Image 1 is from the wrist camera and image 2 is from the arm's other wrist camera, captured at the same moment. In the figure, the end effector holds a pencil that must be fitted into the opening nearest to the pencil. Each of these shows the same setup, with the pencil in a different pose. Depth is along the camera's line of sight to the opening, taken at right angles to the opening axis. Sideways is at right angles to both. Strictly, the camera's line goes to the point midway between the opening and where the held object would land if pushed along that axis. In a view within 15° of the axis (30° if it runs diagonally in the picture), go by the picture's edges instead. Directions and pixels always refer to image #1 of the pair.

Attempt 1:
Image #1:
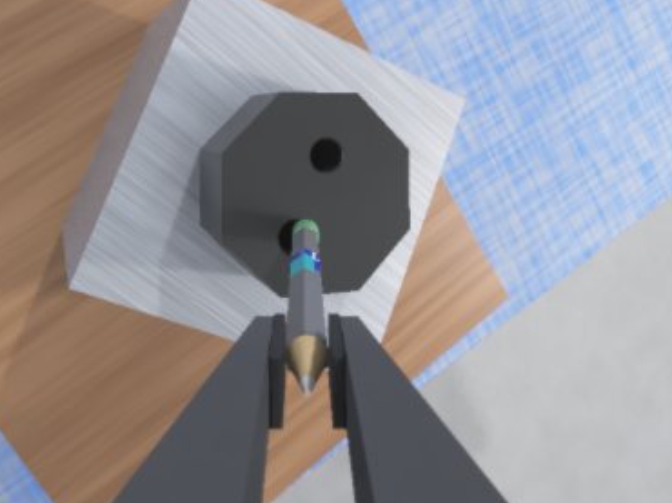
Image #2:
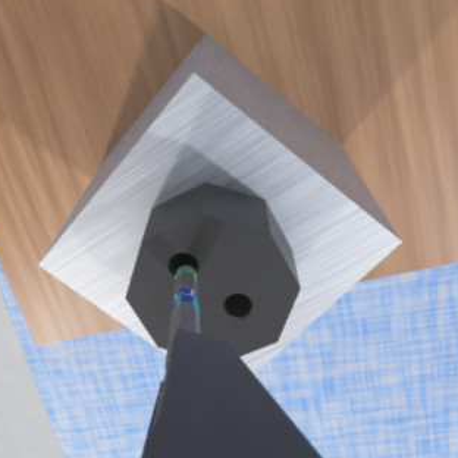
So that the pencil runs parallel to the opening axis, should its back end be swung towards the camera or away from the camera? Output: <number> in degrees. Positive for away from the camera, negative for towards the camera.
+17.6
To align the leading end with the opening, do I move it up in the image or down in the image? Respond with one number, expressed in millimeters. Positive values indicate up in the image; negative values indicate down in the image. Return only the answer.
-3
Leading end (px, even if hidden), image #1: (305, 231)
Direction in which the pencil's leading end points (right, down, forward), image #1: [0.02, -0.02, 1.00]
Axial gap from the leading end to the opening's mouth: 1 mm

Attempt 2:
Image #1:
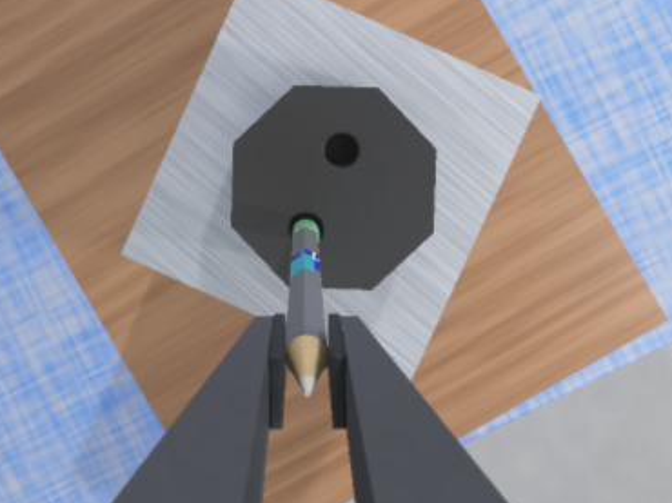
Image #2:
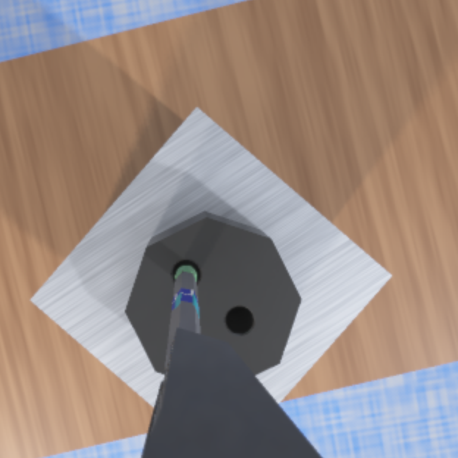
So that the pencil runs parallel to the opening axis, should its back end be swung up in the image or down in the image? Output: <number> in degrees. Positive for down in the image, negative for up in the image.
0.0
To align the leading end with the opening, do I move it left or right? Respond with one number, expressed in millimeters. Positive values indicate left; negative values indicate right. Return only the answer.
0
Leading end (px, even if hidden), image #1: (305, 231)
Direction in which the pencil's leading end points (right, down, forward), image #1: [0.02, -0.02, 1.00]
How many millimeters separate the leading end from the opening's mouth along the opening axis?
Can't tell exactly at this size: about 0 to 11 mm. A closer look would settle it.

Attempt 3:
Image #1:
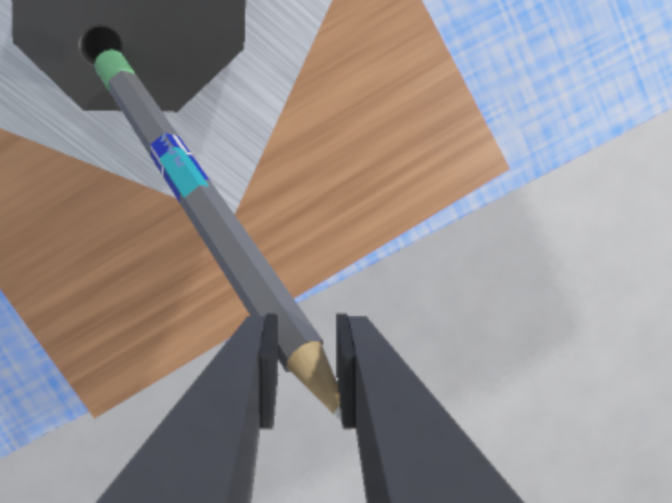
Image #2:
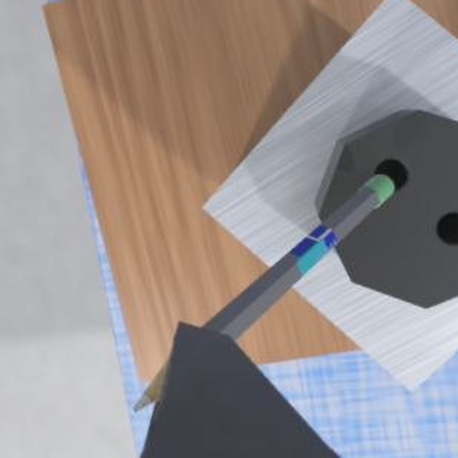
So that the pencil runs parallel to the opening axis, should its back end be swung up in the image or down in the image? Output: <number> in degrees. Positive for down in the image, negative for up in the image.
-24.0
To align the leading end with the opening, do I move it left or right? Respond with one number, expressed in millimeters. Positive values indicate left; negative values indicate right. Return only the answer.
+3
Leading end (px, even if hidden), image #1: (108, 61)
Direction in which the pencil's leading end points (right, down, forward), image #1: [-0.50, -0.52, 0.69]
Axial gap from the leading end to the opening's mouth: 9 mm

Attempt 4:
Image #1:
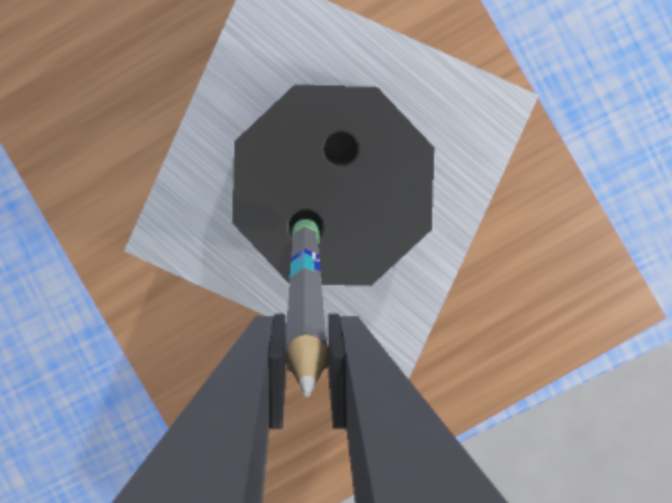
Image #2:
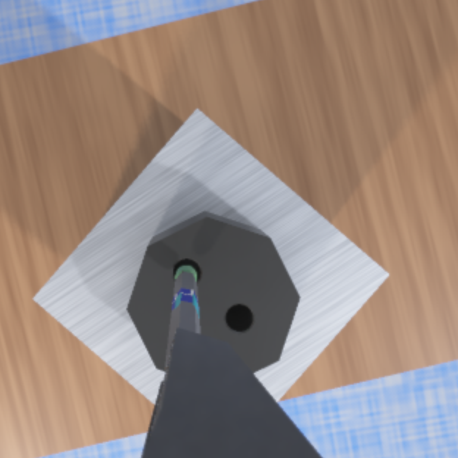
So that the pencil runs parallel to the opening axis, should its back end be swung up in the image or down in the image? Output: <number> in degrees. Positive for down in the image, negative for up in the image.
0.0
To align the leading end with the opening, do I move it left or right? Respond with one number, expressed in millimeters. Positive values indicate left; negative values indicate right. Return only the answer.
0
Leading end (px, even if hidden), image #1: (305, 231)
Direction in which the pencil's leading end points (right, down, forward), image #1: [0.02, -0.02, 1.00]
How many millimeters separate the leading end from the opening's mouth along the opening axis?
Can't tell exactly at this size: about 0 to 14 mm. A closer look would settle it.
